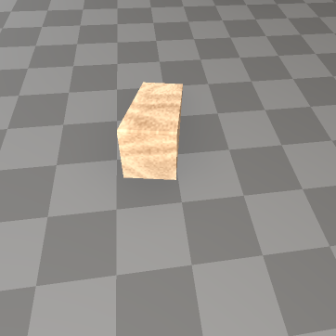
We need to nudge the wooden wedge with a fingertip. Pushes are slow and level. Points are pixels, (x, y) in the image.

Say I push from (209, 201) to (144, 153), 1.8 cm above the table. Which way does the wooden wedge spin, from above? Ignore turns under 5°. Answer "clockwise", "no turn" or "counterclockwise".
clockwise
